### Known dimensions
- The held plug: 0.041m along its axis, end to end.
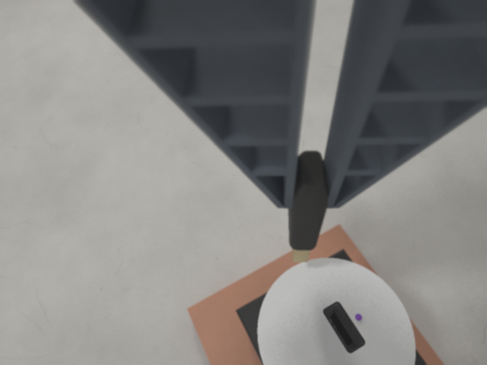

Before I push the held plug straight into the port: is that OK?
Not yet. Roll the held plug 30° counterclockwise, as seen from its tail end. Move the held plug 11 mm right and 22 mm down in the image. Then slide it straight in.
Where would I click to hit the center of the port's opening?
[343, 326]
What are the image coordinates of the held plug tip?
[299, 243]
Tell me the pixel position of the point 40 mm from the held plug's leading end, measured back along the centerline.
[311, 170]
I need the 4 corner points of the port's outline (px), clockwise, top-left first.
[324, 311], [337, 302], [363, 342], [349, 351]
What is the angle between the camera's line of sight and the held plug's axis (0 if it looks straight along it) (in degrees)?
22°
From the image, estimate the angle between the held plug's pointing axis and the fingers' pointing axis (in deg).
0°
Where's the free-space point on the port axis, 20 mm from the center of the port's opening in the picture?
[356, 314]
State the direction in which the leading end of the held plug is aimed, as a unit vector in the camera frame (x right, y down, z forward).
[0.07, 0.52, 0.85]
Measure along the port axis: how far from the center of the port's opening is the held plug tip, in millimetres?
Can't tell exactly when looking along the axis: probably 2 to 14 mm. A side view would settle it.
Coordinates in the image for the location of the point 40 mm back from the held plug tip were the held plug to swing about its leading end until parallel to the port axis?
[308, 174]
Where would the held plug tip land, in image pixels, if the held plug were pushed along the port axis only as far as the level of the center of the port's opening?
[297, 253]
